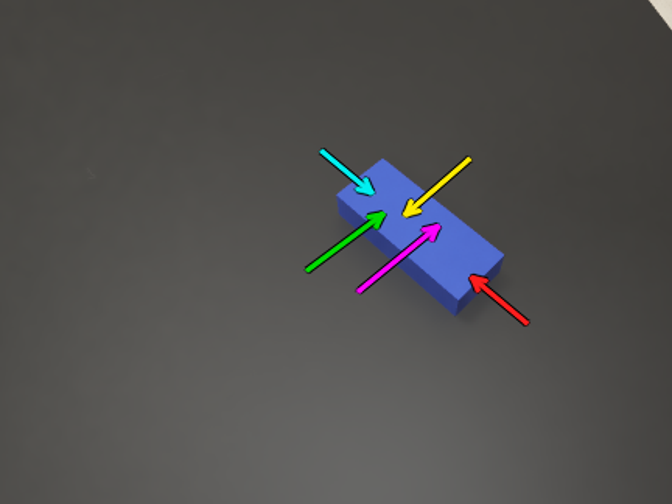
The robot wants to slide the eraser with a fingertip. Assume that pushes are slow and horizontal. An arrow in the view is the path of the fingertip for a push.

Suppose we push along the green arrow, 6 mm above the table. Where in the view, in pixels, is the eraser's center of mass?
[417, 233]

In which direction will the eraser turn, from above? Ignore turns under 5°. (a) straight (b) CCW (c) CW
c
